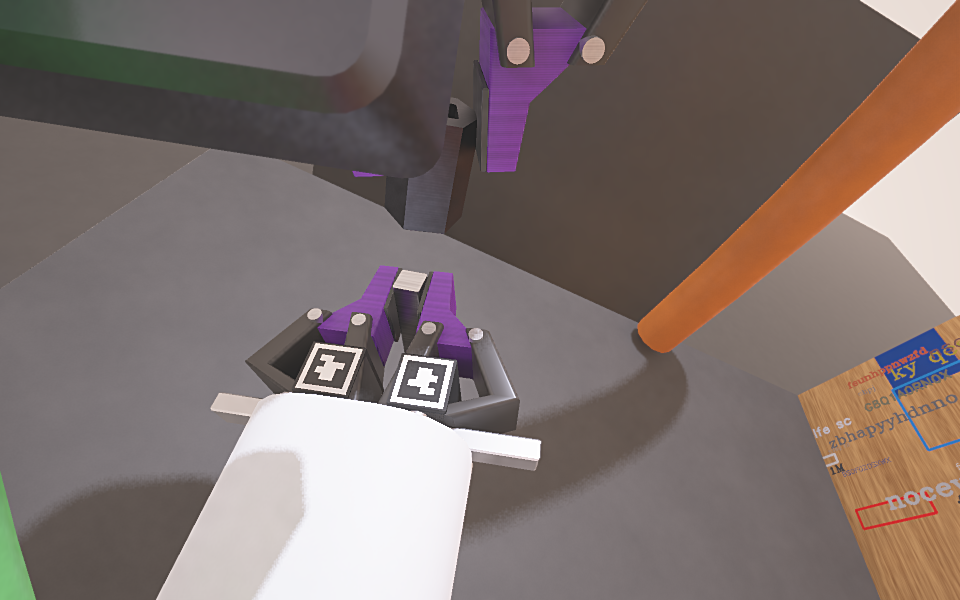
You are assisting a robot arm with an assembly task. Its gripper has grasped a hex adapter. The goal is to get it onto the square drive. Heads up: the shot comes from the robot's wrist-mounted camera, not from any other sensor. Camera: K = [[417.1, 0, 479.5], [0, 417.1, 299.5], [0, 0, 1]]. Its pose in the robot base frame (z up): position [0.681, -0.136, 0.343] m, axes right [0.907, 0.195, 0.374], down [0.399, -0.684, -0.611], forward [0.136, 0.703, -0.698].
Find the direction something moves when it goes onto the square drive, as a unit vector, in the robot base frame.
[0.36, 0.00, -0.93]

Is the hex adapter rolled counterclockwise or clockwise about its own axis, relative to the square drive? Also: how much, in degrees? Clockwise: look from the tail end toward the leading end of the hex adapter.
20 degrees counterclockwise

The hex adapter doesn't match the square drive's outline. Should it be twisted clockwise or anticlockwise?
clockwise

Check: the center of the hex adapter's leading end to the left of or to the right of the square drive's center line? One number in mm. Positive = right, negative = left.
6.5

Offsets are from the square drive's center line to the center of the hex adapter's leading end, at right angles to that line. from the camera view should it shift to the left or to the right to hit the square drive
to the left

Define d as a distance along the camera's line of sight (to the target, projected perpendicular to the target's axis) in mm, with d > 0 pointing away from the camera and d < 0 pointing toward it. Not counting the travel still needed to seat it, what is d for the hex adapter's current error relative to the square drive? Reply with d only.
-5.4

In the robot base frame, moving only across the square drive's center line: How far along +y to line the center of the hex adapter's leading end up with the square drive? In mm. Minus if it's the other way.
2.6

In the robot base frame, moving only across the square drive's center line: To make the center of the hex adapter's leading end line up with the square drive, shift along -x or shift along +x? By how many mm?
7.5 mm -x

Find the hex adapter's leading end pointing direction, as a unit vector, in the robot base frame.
[0.19, -0.06, -0.98]

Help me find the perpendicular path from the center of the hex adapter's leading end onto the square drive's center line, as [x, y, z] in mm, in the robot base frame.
[-7.5, 2.6, -2.9]

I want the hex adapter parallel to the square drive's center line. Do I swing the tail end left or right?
Left

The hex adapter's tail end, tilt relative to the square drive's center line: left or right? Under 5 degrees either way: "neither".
Right

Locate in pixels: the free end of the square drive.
(410, 280)

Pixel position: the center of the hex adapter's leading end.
(423, 213)

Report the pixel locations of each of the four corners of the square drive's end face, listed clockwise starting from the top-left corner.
(402, 269), (427, 274), (418, 292), (392, 287)

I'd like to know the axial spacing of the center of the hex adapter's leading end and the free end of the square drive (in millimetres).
30.0

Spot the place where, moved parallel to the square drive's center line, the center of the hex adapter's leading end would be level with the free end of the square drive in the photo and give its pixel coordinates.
(430, 288)

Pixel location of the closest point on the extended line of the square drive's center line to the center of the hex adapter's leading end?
(400, 205)

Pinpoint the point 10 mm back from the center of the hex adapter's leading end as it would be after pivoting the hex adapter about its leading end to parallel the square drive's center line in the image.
(420, 181)
